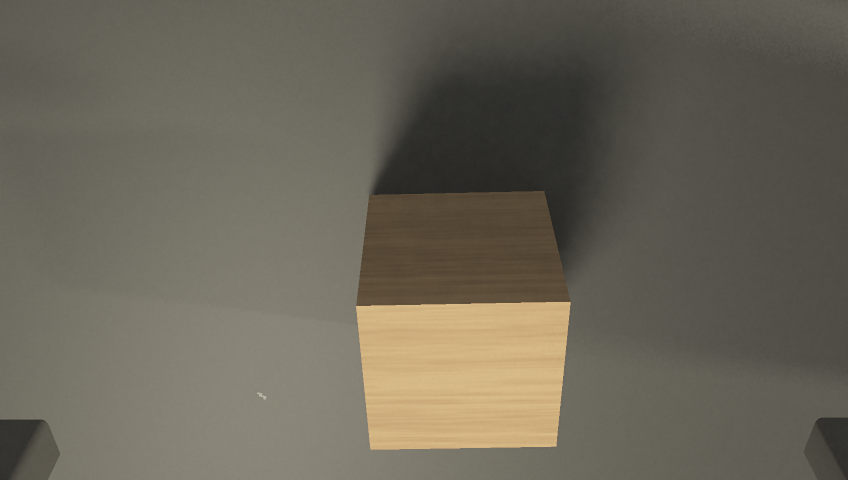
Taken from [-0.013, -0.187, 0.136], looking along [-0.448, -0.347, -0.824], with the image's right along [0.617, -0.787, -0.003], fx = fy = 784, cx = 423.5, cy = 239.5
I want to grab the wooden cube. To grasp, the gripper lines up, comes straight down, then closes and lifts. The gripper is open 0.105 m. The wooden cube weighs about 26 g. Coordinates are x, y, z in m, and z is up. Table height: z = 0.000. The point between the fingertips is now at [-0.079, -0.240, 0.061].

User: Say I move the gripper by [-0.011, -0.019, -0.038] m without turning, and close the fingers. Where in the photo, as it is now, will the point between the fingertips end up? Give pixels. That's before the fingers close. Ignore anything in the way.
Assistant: [468, 357]

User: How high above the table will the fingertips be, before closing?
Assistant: 0.023 m

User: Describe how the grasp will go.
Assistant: It's held firmly, and lifts cleanly.

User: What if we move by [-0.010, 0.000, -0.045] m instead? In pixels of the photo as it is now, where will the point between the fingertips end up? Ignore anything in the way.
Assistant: [396, 285]

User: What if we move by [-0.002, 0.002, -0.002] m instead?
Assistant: [413, 425]
